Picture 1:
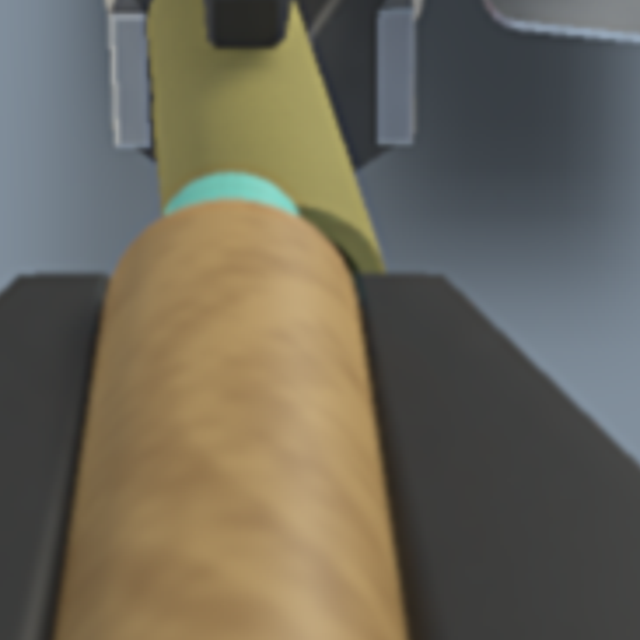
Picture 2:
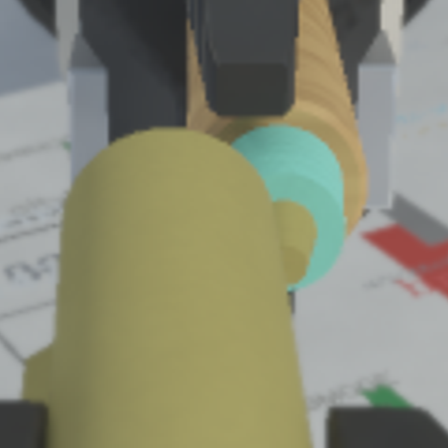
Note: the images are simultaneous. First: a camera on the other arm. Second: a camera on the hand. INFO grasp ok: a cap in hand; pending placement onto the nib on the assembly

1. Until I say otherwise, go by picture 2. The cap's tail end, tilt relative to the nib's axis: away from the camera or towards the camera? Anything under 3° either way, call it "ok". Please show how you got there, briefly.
If it were straight, the cap would be seen about 19° from end-on
It's seen about 23° from end-on
Its tail end leans 23 - 19 = 4° away from the camera, so its leading end points towards the camera
=> away
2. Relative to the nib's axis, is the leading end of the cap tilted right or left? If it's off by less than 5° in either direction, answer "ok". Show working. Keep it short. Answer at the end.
Leading end at [168, 227]
20 mm back along its center line: [175, 372]
If it were straight, that would be at [163, 349]
The difference has a component of 10.7 px right
At about 18.23 px/mm, that's 10.7 / 18.23 = 0.6 mm
Its tail end leans asin(0.6 / 20) = 2° that way, so its leading end points left
=> ok
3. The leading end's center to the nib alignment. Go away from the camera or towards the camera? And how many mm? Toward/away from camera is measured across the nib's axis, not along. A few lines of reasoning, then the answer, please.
Picture 2: leading end at [168, 227], nib at [286, 265]
Picture 1: leading end at [283, 307], nib at [230, 202]
Let g be the gap along the axis, d the offset away from picture 2's camera, and s the offset to the right in picture 2
s ≈ -7.5 mm
In picture 2 it looks -3.3 mm out along the axis: 0.35 g + 0.93 d + 0.07 s = -3.3
In picture 1 it looks 3.3 mm across the axis (right is positive): -1.0 d + 0.03 s = 3.3
Solving: g = 1.4 mm, d = -3.5 mm
=> 3.5 mm away
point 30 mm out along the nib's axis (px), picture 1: [230, 58]
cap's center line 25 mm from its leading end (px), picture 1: [251, 160]
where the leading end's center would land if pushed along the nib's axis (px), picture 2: [168, 219]
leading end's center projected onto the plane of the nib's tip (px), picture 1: [284, 318]
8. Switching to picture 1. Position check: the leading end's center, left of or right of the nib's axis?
right
